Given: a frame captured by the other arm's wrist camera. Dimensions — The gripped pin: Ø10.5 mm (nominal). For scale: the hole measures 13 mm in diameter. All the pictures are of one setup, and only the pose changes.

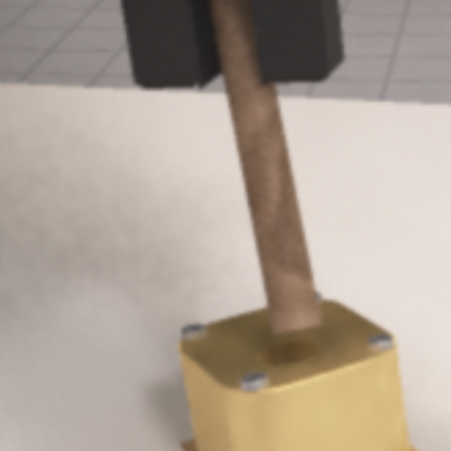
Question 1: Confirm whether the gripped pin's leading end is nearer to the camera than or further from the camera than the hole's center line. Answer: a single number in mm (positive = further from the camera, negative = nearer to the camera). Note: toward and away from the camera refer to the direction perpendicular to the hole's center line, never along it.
-5.2
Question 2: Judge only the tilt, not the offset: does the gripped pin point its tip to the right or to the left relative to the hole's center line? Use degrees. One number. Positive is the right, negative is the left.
2
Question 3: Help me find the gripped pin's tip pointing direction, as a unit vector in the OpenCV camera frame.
[0.20, 0.98, -0.06]

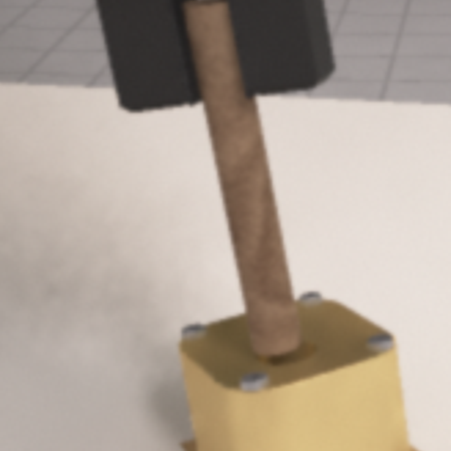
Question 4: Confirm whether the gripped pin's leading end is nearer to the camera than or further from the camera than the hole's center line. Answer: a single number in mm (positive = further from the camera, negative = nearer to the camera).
-1.5
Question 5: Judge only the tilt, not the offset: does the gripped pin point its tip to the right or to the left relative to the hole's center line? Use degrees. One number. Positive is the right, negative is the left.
2
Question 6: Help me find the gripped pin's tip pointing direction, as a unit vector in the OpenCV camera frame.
[0.11, 0.93, 0.36]
